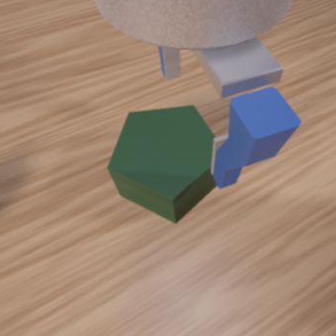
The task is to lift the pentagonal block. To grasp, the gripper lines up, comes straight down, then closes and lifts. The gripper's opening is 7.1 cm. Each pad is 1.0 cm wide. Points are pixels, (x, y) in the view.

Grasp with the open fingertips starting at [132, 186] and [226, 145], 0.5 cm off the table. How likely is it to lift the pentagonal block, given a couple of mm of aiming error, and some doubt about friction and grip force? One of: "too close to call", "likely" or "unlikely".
unlikely
